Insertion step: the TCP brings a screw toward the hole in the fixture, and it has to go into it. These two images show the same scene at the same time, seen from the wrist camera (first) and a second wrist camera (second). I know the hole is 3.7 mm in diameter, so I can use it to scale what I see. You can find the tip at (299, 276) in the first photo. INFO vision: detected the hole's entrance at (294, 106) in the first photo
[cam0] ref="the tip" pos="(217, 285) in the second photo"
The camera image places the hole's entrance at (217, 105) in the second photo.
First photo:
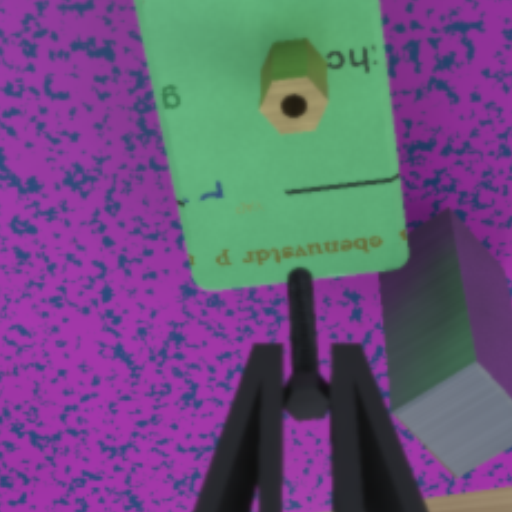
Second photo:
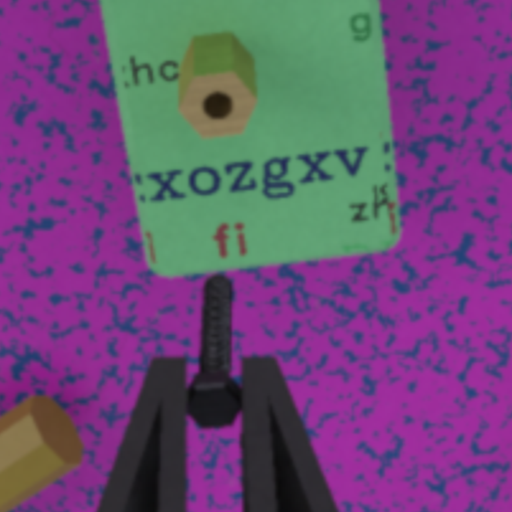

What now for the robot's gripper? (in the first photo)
Tilt the screw's tail end 2° towards the camera, pivoting on its tip. Move the screw 0.5 mm left. Then guide it straight in.

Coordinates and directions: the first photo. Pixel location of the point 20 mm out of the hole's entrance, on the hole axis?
(294, 179)

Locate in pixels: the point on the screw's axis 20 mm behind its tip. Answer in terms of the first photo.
(306, 393)

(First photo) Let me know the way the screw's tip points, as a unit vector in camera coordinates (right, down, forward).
[-0.03, -0.55, 0.83]

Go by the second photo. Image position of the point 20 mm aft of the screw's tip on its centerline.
(213, 397)

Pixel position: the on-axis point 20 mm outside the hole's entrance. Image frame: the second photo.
(220, 183)

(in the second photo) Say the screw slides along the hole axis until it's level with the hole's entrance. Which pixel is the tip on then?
(213, 105)

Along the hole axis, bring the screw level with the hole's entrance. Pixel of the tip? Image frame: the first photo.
(297, 106)
